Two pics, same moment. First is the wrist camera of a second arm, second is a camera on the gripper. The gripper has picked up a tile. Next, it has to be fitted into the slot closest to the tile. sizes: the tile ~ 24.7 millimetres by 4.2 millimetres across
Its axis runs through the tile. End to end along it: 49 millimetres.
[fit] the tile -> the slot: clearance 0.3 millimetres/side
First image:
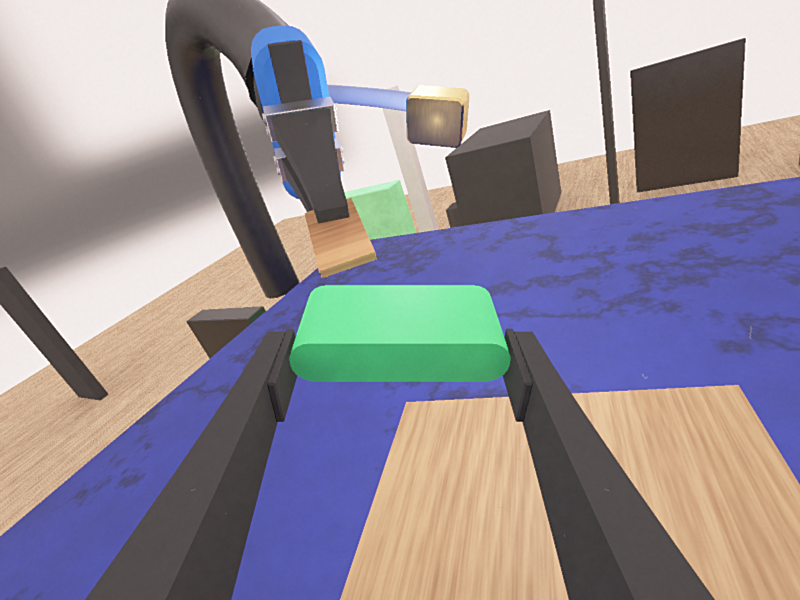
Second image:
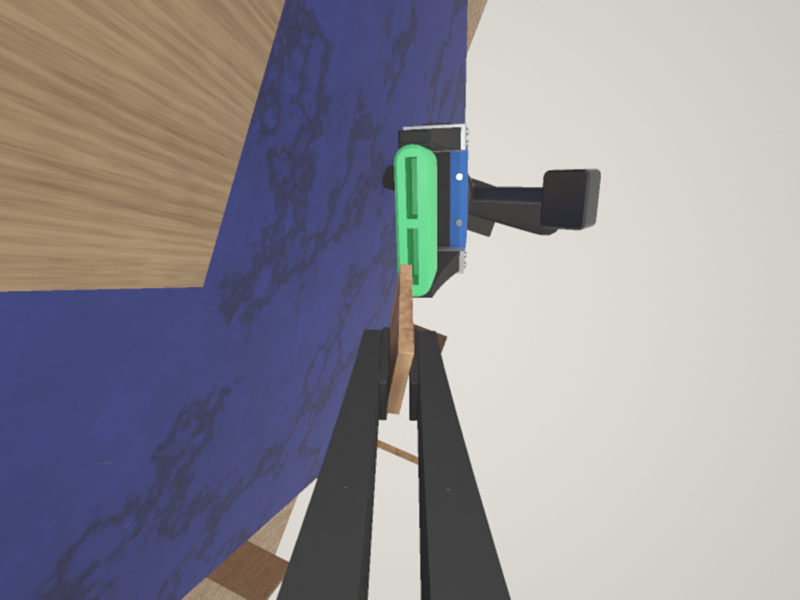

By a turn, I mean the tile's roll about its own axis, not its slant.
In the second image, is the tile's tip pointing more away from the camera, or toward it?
away
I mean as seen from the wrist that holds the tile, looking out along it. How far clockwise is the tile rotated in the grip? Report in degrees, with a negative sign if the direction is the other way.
8.3
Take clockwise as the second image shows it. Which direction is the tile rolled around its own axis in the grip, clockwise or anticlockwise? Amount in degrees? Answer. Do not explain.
8.3° clockwise
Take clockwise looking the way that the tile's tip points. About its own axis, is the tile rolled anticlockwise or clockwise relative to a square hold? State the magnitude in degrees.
8.3° clockwise
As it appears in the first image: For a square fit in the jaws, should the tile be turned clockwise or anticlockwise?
clockwise
